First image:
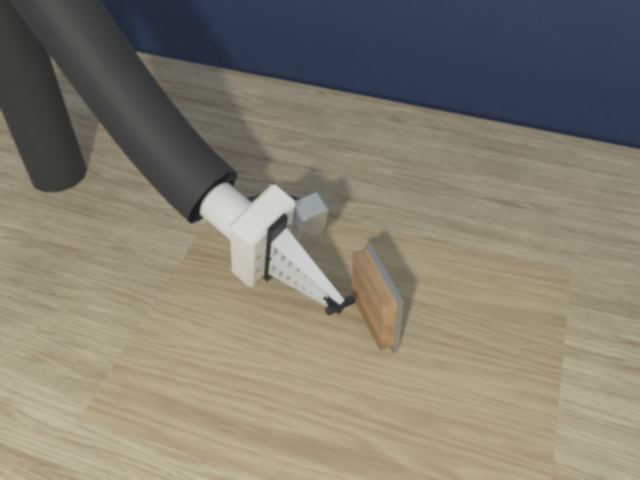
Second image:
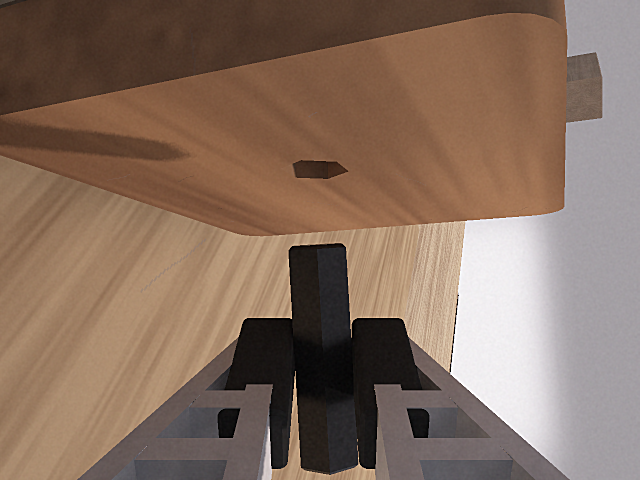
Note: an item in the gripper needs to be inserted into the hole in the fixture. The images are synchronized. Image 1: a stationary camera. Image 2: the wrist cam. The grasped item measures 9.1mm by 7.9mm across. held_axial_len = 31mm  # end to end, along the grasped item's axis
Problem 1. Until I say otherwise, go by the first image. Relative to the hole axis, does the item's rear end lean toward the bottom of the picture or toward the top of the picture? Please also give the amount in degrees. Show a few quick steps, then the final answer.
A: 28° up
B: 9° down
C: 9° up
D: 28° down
Tip at [353, 298]
30 mm back along its center line: [326, 311]
If it were straight, that would be at [324, 307]
The difference has a component of 5.1 px toward the bottom of the picture
At about 1.06 px/mm, that's 5.1 / 1.06 = 4.8 mm
Its rear end leans asin(4.8 / 30) = 9° that way, so its tip points toward the top of the picture
Answer: B
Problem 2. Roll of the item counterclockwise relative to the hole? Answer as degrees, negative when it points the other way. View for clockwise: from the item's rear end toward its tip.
-22
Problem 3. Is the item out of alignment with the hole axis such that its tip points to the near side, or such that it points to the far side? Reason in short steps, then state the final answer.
If it were straight, the item would be seen about 76° from end-on
It's seen about 70° from end-on
Its rear end leans 76 - 70 = 6° to the near side, so its tip points to the far side
Answer: Far side
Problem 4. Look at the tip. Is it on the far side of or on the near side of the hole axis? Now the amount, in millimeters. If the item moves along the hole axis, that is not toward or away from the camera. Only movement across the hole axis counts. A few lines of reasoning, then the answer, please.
The first image: tip at [353, 298], hole at [364, 295]
The second image: tip at [317, 244], hole at [315, 170]
Let g be the gap along the axis, d the offset away from the first image's camera, and s the offset downward in the first image
s ≈ -0.1 mm
In the first image it looks 10.4 mm out along the axis: 0.97 g + 0.26 d = 10.4
In the second image it looks 0.3 mm across the axis (right is positive): -0.97 d - 0.25 s = 0.3
Solving: g = 10.8 mm, d = -0.3 mm
Answer: Near side, 0.3 mm
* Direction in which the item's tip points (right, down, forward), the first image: [0.86, -0.38, 0.33]
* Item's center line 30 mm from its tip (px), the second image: [329, 458]
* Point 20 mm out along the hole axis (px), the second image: [314, 310]
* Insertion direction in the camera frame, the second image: [0.00, -0.98, 0.18]
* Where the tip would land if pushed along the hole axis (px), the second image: [317, 170]
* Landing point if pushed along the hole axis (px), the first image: [364, 295]
